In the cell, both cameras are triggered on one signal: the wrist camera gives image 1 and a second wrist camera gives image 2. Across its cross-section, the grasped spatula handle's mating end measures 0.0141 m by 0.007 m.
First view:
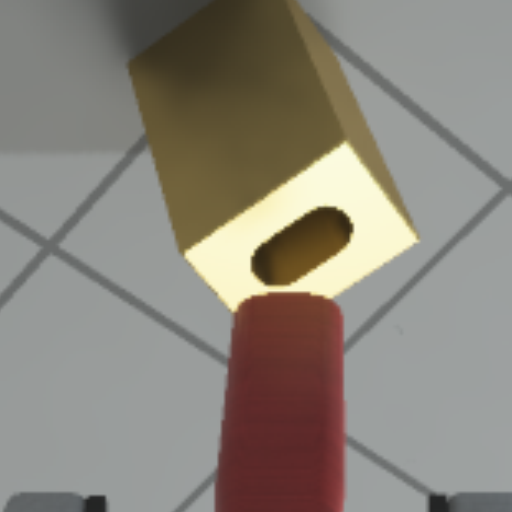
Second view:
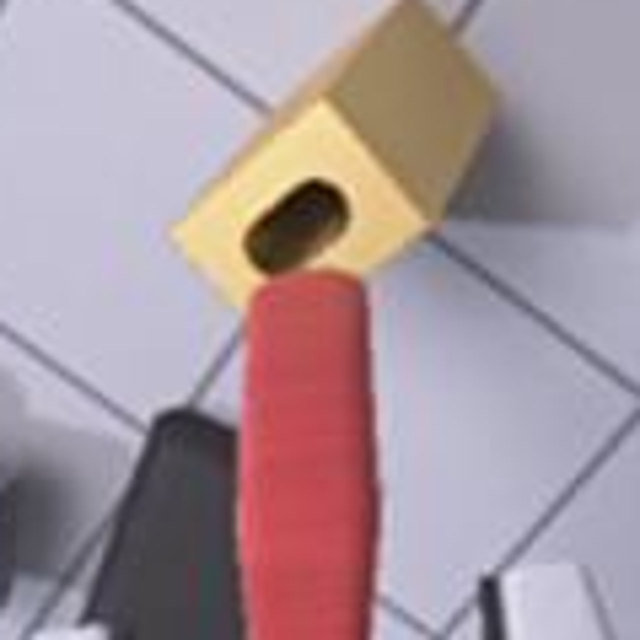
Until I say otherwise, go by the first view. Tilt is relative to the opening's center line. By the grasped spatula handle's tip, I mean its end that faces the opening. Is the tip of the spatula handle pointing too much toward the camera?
No
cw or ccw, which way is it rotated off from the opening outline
cw
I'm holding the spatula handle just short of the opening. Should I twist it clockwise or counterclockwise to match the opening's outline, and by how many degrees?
Counterclockwise, 33 degrees.
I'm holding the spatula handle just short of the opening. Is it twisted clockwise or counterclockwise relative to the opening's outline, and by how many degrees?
Clockwise, 33 degrees.
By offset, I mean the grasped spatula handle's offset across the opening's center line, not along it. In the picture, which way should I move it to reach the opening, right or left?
right
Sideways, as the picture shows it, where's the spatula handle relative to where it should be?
Too far left
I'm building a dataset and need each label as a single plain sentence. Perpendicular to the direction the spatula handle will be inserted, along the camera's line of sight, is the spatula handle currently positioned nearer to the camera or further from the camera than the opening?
It is positioned nearer to the camera.
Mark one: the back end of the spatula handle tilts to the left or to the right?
left
